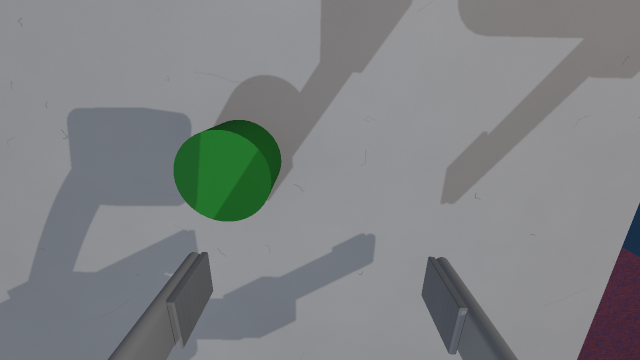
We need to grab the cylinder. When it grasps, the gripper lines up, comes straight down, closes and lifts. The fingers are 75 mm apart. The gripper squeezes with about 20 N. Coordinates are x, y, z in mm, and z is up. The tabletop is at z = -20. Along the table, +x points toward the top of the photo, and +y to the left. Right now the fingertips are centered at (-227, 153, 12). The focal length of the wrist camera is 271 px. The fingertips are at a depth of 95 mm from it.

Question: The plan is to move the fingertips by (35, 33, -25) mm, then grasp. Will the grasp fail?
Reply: No.
